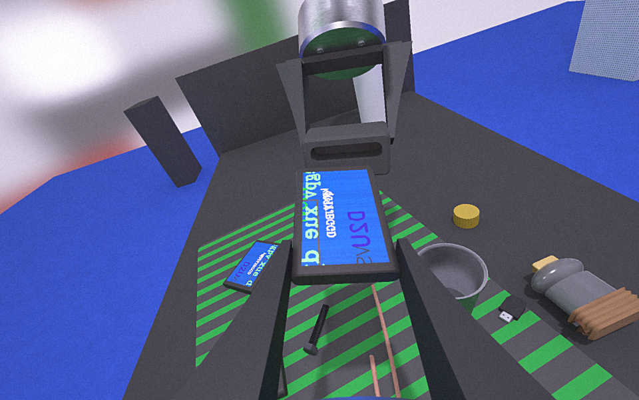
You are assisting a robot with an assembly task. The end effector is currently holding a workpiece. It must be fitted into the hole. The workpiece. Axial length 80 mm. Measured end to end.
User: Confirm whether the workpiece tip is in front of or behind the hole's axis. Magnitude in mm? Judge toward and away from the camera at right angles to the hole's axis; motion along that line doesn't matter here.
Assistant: Behind, 4.6 mm
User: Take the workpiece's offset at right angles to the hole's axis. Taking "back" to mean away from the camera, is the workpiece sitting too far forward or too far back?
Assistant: too far back
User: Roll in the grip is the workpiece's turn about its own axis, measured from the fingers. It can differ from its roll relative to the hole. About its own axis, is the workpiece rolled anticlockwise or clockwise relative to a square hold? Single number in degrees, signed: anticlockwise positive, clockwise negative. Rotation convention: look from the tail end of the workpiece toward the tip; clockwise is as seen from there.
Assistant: 0
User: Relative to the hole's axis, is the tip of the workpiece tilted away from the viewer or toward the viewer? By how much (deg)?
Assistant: Toward, 12°
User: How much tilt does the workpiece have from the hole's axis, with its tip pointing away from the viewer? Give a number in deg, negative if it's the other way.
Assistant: -12
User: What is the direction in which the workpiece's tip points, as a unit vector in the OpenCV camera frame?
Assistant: [-0.03, -0.71, 0.70]
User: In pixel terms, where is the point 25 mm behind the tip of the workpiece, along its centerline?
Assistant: (337, 198)
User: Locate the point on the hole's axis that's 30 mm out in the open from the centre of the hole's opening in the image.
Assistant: (343, 169)
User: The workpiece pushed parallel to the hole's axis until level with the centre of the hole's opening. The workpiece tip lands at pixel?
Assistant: (337, 156)
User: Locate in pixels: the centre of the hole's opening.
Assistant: (345, 152)
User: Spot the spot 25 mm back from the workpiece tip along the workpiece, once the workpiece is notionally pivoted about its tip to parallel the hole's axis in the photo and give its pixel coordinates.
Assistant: (330, 190)
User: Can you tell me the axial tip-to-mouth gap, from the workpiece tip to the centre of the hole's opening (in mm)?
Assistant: 27.2 mm
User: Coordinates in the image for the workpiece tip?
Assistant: (334, 172)
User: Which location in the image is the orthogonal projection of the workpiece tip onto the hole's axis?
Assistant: (343, 167)
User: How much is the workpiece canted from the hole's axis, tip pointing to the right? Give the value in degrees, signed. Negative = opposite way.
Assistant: -11
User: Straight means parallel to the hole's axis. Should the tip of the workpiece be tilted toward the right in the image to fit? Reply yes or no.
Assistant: yes
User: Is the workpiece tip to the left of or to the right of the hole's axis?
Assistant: Left
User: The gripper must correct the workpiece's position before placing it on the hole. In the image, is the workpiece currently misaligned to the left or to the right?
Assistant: To the left
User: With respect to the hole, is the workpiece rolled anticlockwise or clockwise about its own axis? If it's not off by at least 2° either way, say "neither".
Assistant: Clockwise
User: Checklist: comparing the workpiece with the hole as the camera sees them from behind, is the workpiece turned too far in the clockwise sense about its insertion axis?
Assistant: Yes
